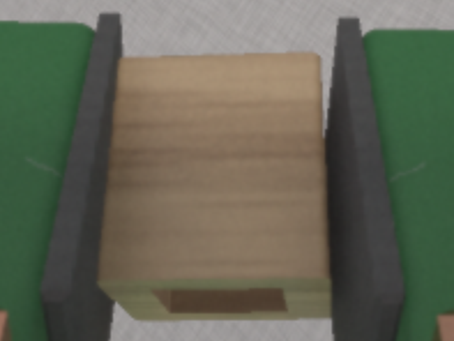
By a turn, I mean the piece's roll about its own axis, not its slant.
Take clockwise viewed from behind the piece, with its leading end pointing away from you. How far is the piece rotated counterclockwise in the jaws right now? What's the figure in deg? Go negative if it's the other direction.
6
